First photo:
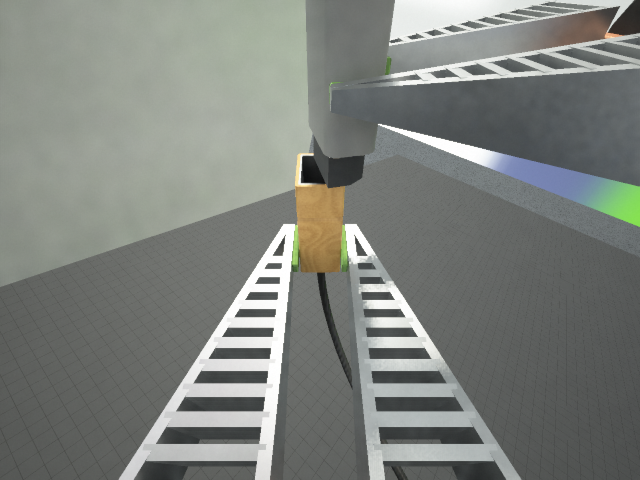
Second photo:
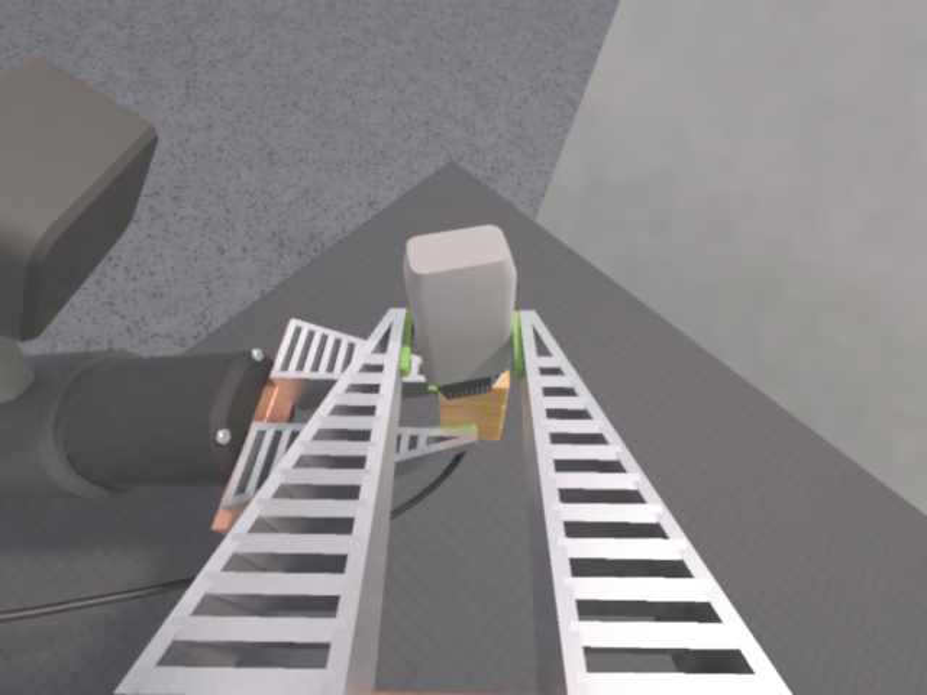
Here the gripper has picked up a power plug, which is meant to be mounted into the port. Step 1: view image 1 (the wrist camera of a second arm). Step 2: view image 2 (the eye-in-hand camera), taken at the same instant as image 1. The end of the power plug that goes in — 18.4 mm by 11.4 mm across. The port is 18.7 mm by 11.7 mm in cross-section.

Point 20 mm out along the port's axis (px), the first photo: (319, 102)
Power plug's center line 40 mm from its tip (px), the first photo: (345, 8)
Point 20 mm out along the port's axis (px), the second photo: (476, 326)

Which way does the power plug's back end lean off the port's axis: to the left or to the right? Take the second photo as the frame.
Left

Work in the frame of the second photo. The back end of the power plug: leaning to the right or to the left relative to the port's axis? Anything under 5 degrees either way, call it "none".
none
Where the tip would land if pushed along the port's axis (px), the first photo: (337, 171)

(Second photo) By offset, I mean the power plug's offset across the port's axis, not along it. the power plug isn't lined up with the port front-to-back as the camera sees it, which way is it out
forward, toward the camera

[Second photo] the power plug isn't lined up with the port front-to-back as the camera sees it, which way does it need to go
back, away from the camera
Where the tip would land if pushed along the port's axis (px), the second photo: (465, 382)
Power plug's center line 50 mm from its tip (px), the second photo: (457, 254)
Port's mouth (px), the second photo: (473, 367)

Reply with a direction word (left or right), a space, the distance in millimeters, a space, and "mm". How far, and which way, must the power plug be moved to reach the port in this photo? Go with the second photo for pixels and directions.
right 2.3 mm

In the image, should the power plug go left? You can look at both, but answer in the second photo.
No

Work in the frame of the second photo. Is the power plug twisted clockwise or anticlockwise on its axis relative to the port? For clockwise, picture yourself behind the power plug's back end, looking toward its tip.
Anticlockwise

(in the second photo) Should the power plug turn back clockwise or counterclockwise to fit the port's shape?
clockwise
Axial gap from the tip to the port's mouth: 0.07 cm
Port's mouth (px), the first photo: (319, 168)
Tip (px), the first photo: (337, 170)
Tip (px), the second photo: (465, 381)
